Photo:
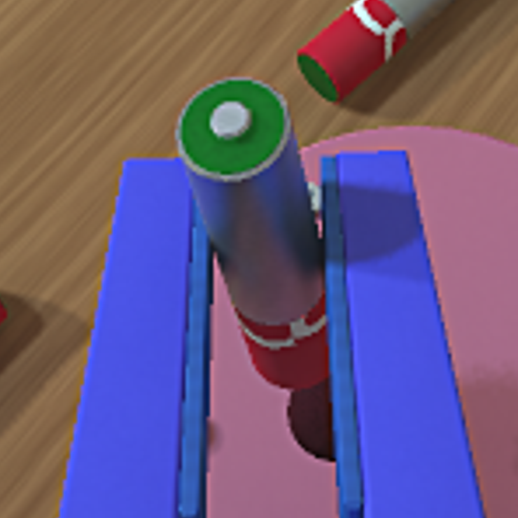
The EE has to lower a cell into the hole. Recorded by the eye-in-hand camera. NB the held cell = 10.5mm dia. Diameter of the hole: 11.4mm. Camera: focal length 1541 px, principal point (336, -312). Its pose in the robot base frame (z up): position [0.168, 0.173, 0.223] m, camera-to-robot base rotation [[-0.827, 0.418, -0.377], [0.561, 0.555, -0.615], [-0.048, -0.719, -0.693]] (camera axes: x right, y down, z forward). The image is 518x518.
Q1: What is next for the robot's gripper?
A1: Swing the cell's rear end 3.7° right, pivoting on its tip. Shift the cell 3 mm right. Then push it straight in.

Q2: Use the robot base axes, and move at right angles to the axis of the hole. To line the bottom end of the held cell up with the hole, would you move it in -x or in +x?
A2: -x

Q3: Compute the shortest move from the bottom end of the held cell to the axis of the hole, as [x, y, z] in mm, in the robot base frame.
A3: [-2.7, 1.8, 0.0]

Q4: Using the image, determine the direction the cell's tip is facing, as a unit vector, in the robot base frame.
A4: [-0.04, 0.06, -1.00]

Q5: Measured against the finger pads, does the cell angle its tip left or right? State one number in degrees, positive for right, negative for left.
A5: +7.6
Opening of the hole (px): (335, 410)
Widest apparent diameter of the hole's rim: 100 px
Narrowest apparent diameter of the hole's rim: 96 px
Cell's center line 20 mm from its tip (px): (270, 254)
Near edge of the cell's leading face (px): (303, 388)
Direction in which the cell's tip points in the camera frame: [0.12, 0.73, 0.67]
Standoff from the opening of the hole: 19 mm
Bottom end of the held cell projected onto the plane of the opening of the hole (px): (307, 410)
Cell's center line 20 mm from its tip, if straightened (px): (284, 257)
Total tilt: 4.1°
